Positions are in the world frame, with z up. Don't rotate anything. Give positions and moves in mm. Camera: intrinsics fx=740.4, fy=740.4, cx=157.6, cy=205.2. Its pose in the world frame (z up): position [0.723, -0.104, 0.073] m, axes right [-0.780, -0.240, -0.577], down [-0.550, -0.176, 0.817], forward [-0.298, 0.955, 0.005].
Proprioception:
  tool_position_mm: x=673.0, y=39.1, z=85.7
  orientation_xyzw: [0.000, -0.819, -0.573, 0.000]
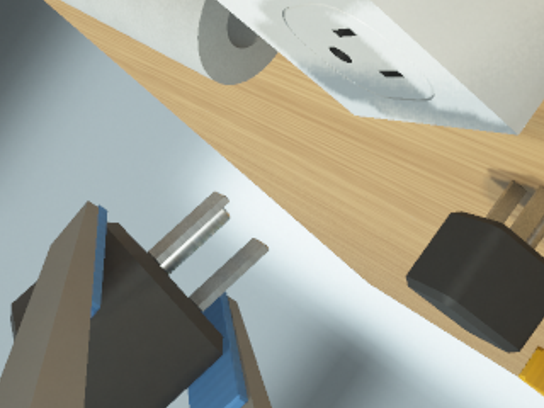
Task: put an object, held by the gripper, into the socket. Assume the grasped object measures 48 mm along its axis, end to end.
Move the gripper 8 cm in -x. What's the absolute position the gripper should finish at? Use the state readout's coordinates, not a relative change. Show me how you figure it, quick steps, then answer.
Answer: Now at x=673.0, y=39.1, z=85.7
Move by x=-80.0, y=0.0, z=0.0
x: 673.0 - 80.0 = 593.0
y: 39.1 + 0.0 = 39.1
z: 85.7 + 0.0 = 85.7
=> x=593.0, y=39.1, z=85.7
